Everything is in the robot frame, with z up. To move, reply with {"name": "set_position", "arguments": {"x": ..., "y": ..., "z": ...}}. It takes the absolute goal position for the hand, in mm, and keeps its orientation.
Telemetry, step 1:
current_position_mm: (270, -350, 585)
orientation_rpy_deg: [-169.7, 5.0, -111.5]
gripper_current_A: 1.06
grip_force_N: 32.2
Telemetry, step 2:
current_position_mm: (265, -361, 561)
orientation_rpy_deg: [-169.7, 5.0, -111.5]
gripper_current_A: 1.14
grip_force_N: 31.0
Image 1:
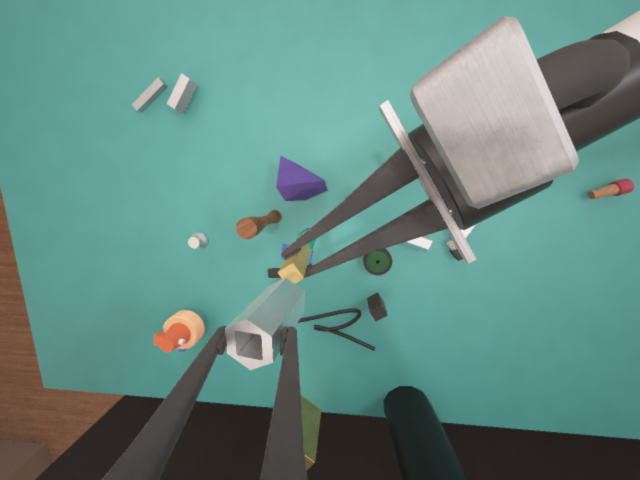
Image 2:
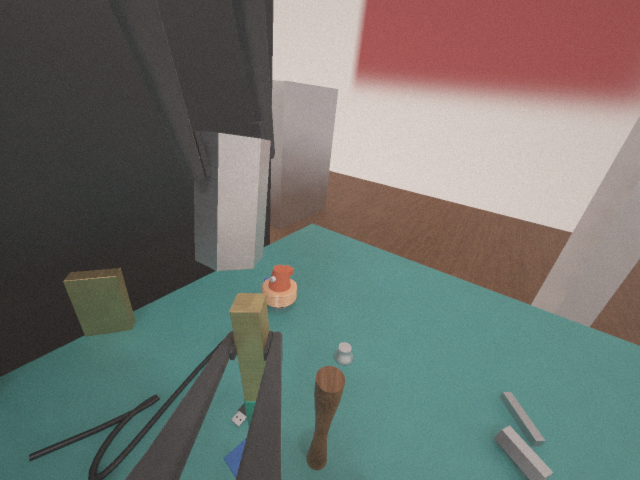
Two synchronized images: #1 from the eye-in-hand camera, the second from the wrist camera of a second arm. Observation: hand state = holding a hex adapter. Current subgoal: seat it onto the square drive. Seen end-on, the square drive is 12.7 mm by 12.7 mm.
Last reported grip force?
31.0 N

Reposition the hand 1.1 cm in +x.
{"name": "set_position", "arguments": {"x": 276, "y": -361, "z": 561}}

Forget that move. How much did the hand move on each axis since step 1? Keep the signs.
(-5, -11, -24)
